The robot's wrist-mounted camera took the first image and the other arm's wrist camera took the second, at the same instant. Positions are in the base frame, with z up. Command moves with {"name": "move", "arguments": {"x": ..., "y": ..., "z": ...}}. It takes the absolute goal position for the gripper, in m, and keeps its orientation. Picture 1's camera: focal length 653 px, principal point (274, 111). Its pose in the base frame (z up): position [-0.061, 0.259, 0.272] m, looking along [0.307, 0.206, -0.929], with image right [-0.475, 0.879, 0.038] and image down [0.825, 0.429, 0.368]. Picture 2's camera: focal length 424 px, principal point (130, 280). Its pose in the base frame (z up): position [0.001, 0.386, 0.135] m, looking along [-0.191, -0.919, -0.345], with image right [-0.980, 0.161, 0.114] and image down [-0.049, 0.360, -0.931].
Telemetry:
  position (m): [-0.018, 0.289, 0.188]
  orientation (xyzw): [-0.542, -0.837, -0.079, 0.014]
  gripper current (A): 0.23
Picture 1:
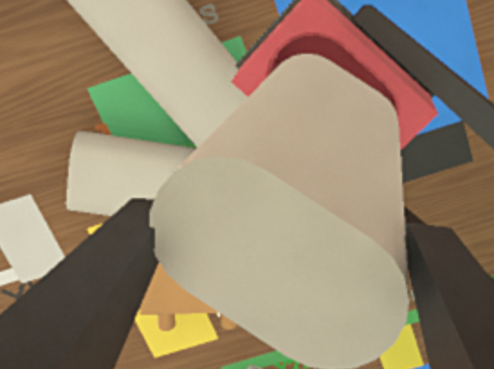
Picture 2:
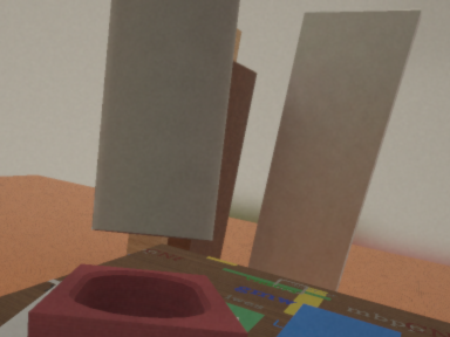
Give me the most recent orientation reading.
[-0.542, -0.837, -0.079, 0.014]
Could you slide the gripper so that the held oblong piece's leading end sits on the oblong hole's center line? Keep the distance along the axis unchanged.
{"name": "move", "arguments": {"x": -0.018, "y": 0.289, "z": 0.188}}
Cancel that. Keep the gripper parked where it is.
{"name": "move", "arguments": {"x": -0.018, "y": 0.289, "z": 0.188}}
